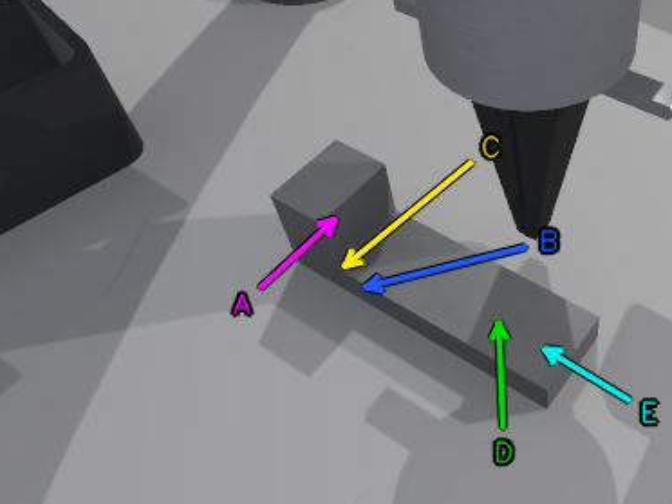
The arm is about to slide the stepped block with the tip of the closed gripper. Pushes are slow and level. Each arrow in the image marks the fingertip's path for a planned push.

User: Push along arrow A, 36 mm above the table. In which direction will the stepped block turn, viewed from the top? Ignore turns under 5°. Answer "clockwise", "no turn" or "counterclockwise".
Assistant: clockwise
